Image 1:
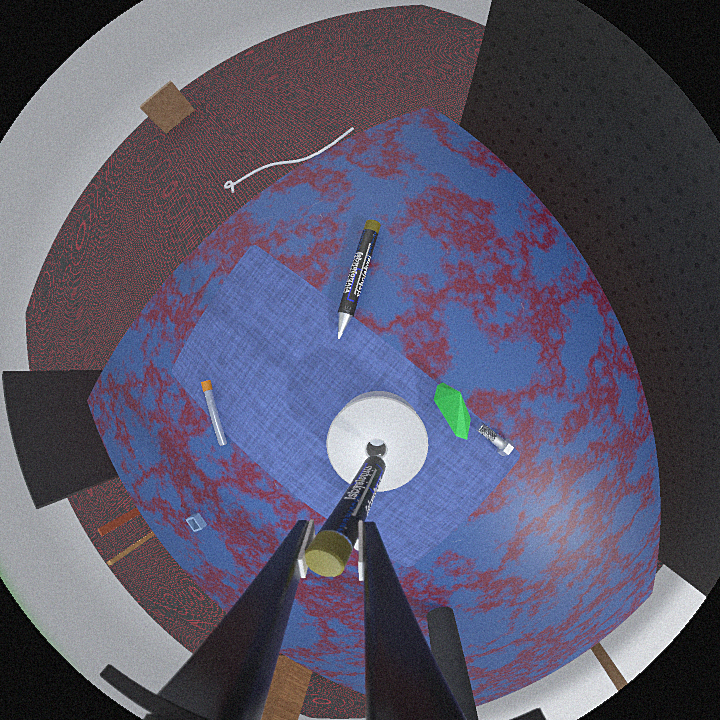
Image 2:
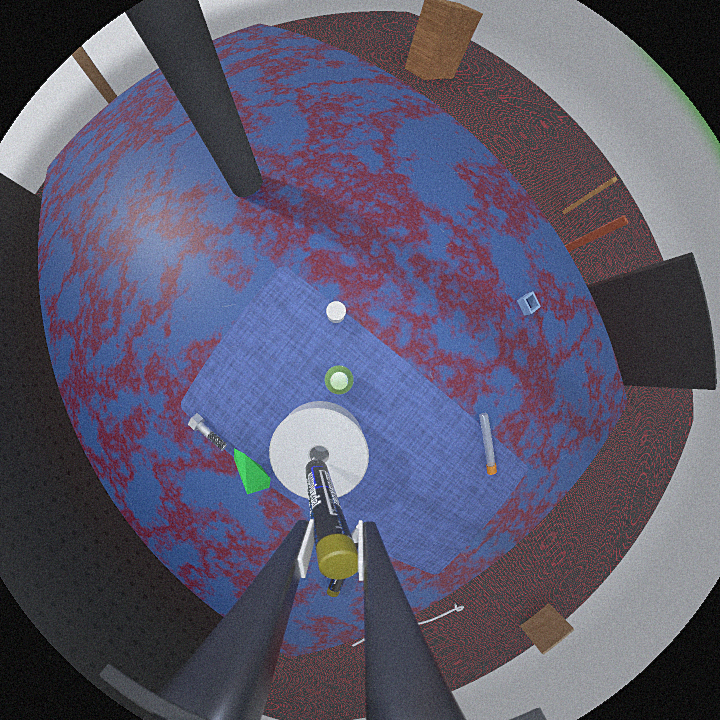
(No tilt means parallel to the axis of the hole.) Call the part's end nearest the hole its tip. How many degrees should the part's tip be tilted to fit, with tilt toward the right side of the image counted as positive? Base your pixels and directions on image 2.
8.3°
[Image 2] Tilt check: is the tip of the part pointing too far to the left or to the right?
left
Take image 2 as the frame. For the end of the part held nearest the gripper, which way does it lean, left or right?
right
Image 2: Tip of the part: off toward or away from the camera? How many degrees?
Away, 2.3°
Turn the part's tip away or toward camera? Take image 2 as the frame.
toward
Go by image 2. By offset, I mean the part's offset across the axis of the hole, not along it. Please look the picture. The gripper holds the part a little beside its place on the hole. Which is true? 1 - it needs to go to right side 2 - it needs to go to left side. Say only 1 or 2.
1
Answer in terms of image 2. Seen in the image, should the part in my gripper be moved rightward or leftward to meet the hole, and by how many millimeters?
Rightward, 4.2 mm
